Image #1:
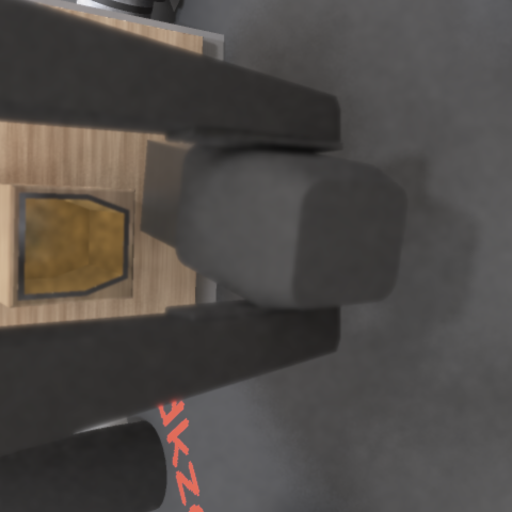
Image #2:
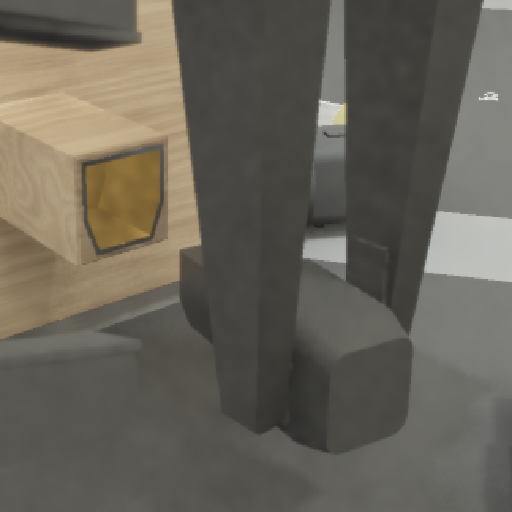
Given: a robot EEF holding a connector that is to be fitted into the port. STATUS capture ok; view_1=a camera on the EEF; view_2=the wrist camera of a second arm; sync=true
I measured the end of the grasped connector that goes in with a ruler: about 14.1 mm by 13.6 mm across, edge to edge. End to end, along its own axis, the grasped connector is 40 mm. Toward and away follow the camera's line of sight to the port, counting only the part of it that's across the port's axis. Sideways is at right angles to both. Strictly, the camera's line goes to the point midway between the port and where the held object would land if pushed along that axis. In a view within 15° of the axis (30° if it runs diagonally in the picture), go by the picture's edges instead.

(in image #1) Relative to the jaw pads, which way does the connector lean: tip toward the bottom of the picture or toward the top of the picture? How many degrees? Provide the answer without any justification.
11 degrees up
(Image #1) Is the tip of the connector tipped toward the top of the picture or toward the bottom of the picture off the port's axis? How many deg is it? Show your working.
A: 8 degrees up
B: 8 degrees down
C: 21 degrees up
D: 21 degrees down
Tip at (186, 187)
30 mm back along its center line: (298, 225)
If it were straight, that would be at (300, 191)
The difference has a component of 33.9 px toward the bottom of the picture
At about 8.23 px/mm, that's 33.9 / 8.23 = 4.1 mm
Its rear end leans asin(4.1 / 30) = 8° that way, so its tip points toward the top of the picture
So: A
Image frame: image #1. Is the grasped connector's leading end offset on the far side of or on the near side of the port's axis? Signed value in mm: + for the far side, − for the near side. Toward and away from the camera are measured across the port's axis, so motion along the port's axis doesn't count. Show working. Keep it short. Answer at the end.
Image #1: tip at (186, 187), port at (76, 245)
Image #2: tip at (214, 279), port at (124, 200)
Let g be the gap along the axis, d the offset away from image #1's camera, and s the offset downward in image #1
s ≈ -11.3 mm
In image #1 it looks 12.7 mm out along the axis: 0.32 g + 0.94 d + 0.15 s = 12.7
In image #2 it looks 19.2 mm out along the axis: 0.63 g + 0.36 d - 0.68 s = 19.2
Solving: g = 11.8 mm, d = 11.3 mm
So: +11.3
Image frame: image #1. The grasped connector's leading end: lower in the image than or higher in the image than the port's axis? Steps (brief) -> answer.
Tip at (186, 187), port at (76, 245)
Gap along the axis ≈ 11.5 mm
Pushed straight in, it lands at (155, 185)
Its miss has a component of 69.5 px toward the top of the picture
Scale that way ≈ 6.14 px/mm
Offset = 69.5 / 6.14 = 11.3 mm
So: higher
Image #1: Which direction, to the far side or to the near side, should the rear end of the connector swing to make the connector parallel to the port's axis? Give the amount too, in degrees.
1 degree to the near side
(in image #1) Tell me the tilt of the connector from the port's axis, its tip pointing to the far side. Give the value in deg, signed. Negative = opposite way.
-1
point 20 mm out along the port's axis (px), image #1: (125, 258)
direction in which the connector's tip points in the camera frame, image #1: [-0.64, -0.20, 0.74]
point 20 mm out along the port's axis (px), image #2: (199, 239)
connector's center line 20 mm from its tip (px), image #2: (283, 331)
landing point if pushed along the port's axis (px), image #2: (172, 256)
